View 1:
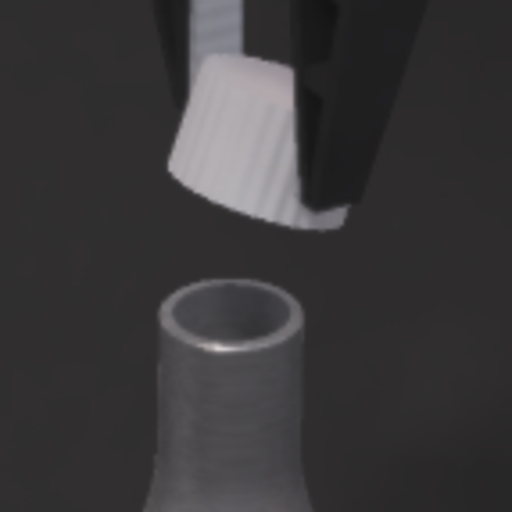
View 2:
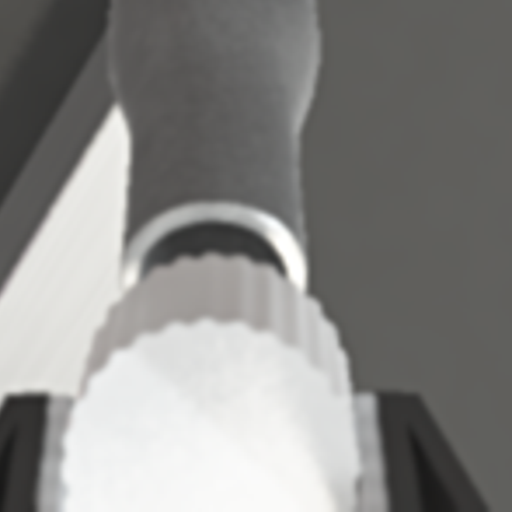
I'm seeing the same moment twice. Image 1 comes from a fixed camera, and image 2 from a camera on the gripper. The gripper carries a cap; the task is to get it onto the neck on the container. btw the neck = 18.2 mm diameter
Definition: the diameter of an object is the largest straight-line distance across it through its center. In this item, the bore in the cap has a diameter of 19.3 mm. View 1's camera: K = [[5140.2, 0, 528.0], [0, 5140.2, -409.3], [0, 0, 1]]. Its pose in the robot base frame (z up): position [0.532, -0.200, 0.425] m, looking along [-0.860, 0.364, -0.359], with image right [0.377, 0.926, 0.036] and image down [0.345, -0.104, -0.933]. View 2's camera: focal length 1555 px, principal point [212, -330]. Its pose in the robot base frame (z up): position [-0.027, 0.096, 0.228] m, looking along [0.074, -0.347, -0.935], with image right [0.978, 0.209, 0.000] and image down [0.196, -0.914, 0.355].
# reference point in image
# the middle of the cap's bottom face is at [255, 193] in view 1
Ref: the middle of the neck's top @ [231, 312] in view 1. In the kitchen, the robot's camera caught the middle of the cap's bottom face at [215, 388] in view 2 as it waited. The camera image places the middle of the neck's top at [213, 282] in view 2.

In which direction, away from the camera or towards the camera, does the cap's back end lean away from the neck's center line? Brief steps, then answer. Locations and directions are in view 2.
If it were straight, the cap would be seen about 45° from end-on
It's seen about 24° from end-on
Its back end leans 45 - 24 = 21° towards the camera, so its leading end points away from the camera
Final answer: Towards

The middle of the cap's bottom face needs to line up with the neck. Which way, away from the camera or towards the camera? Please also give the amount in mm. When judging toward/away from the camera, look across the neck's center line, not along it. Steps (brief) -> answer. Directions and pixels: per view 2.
View 2: leading end at [215, 388], neck at [213, 282]
View 1: leading end at [255, 193], neck at [231, 312]
Let g be the gap along the axis, d the offset away from view 2's camera, and s the offset to the right in view 2
s ≈ 0.2 mm
In view 2 it looks 8.5 mm out along the axis: 0.67 g + 0.74 d = 8.5
In view 1 it looks 14.7 mm out along the axis: 0.87 g - 0.26 d - 0.41 s = 14.7
Solving: g = 16.1 mm, d = -3.1 mm
Final answer: Away, 3.1 mm

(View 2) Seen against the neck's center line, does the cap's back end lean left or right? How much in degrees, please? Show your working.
Leading end at [215, 388]
10 mm back along its center line: [212, 445]
If it were straight, that would be at [216, 487]
The difference has a component of 3.9 px left
At about 12.52 px/mm, that's 3.9 / 12.52 = 0.3 mm
Its back end leans asin(0.3 / 10) = 2° that way, so its leading end points right
Final answer: Left, 2°
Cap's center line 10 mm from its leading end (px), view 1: [280, 118]
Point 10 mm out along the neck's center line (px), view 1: [232, 241]
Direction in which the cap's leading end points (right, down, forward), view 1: [-0.32, 0.94, 0.11]
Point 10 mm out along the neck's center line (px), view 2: [213, 362]
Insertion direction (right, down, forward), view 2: [0.00, -0.35, 0.94]
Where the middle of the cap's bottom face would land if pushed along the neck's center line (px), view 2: [215, 257]
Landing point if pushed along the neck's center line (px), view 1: [253, 307]

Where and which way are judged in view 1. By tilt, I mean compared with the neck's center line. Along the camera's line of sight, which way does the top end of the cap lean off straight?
Away from the camera

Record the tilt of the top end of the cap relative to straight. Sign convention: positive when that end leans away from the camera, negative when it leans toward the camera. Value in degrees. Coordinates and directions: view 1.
13°
